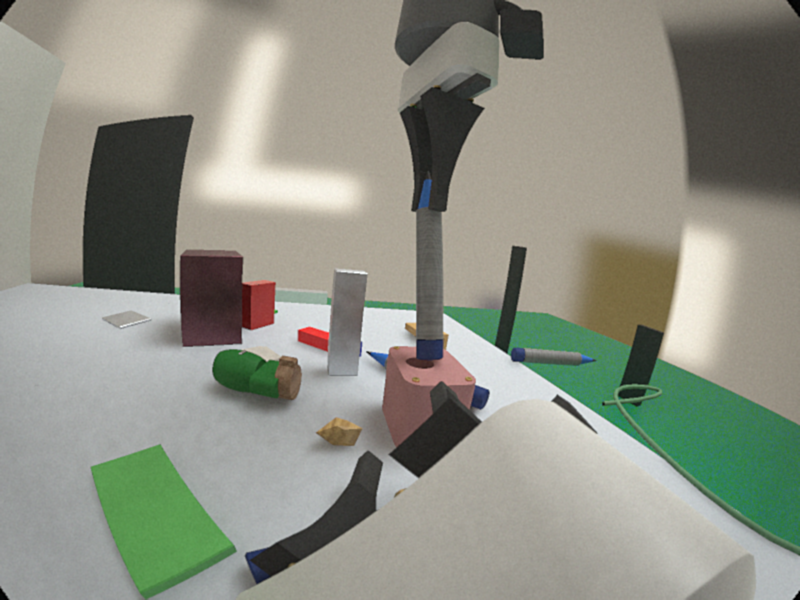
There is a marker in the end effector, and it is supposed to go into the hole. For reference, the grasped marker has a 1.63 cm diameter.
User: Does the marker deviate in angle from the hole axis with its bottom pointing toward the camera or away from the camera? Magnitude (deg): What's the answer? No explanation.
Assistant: toward, 15°
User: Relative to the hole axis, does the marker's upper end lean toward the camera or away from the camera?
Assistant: away
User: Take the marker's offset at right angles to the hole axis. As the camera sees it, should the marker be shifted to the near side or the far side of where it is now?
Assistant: the near side
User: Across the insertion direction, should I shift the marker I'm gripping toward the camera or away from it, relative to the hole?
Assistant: I should shift it toward the camera.
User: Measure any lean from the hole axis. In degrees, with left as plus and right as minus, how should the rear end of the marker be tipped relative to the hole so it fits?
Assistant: -9°
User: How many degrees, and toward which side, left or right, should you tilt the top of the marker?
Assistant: 9 degrees, right
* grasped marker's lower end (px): (429, 359)
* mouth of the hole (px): (420, 362)
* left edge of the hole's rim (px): (405, 360)
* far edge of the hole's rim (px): (421, 357)
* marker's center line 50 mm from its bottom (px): (429, 274)
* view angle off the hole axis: 68°
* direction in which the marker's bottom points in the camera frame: [-0.01, 1.00, -0.08]
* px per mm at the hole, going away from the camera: 0.6
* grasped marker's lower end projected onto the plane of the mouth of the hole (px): (429, 362)
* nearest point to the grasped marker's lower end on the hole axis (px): (420, 359)
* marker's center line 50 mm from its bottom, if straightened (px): (442, 274)
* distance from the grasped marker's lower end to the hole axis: 5.8 mm
